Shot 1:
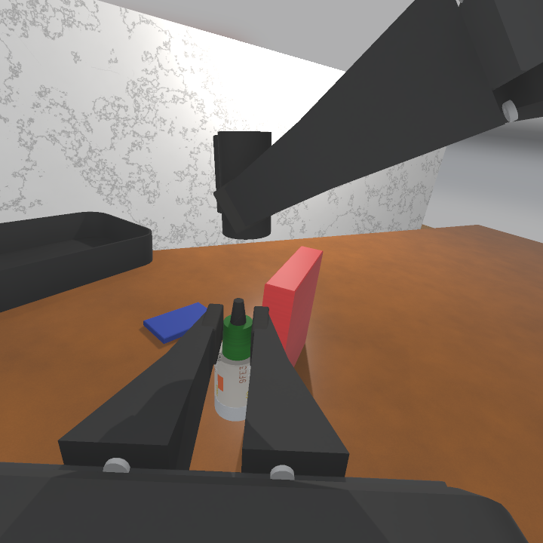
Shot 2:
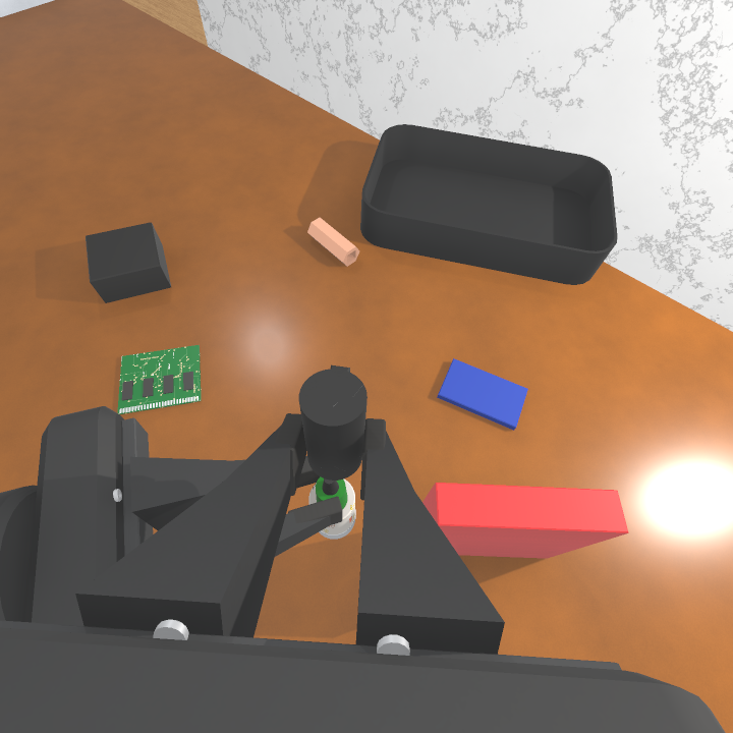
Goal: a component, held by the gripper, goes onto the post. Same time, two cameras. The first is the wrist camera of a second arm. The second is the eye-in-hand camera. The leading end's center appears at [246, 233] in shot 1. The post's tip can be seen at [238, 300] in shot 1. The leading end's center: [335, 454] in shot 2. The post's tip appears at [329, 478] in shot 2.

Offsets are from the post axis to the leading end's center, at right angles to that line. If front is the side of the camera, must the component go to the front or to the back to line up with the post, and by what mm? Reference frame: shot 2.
To the back, 2.1 mm.
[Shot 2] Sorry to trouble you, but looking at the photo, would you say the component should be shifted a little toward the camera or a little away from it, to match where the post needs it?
away
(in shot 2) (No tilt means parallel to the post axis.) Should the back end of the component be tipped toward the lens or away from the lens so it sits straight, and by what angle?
Toward the lens, 3°
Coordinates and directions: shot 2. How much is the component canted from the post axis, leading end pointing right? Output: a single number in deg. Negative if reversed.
-1
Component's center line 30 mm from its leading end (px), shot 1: [245, 157]
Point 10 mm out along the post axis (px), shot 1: [239, 280]
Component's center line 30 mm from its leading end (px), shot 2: [333, 411]
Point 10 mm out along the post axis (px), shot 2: [328, 470]
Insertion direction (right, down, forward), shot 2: [-0.02, 0.55, 0.83]
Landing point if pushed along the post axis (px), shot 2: [338, 482]
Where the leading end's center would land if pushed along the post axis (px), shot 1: [245, 297]
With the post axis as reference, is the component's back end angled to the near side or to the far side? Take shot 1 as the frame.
Far side
